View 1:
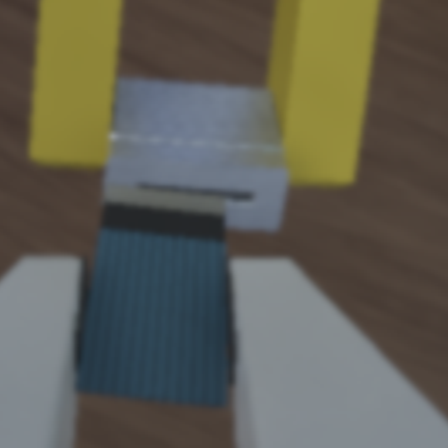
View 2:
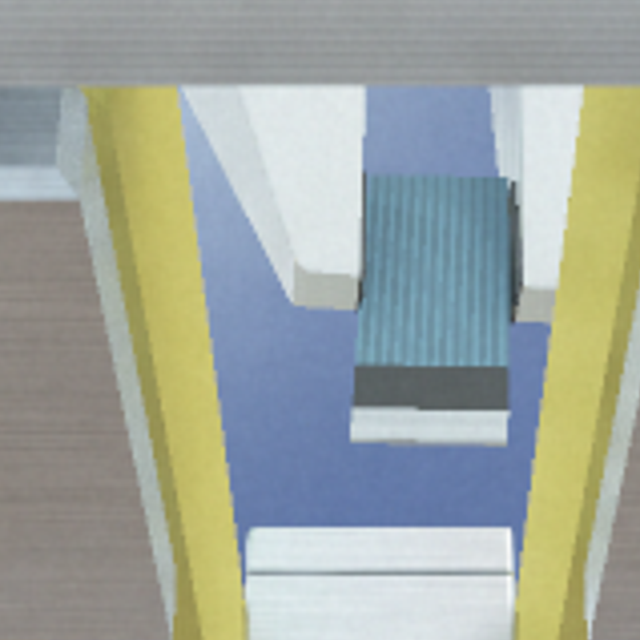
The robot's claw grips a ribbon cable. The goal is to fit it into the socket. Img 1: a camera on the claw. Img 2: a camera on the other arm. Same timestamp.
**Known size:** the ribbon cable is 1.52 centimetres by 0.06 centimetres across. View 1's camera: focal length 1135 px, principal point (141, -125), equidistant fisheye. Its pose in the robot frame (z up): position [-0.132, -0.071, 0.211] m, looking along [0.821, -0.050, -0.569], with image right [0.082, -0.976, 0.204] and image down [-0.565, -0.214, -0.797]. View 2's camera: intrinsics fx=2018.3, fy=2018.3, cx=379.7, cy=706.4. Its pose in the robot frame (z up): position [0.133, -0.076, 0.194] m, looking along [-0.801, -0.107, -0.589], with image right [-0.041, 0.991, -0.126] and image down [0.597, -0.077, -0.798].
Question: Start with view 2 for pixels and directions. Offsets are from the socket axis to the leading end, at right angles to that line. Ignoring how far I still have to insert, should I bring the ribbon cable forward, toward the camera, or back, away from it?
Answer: I should bring it back.
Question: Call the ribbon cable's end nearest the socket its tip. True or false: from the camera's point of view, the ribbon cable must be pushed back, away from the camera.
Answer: True
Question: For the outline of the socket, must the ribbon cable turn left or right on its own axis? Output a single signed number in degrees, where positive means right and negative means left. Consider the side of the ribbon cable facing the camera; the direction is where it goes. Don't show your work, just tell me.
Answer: 1
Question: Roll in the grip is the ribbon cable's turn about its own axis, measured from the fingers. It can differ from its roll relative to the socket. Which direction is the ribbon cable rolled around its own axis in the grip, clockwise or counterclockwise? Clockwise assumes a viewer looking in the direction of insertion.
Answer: clockwise
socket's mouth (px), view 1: (194, 194)
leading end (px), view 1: (165, 192)
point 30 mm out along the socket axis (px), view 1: (201, 333)
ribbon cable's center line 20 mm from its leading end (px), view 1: (158, 287)
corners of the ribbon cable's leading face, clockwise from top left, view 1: (106, 183), (225, 197), (224, 201), (106, 187)
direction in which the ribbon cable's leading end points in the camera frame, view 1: [0.06, -0.29, 0.96]
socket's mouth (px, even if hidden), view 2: (380, 563)
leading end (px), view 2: (428, 442)
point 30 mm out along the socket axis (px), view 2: (380, 342)
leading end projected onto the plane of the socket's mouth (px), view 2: (430, 520)
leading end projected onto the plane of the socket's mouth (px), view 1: (165, 153)
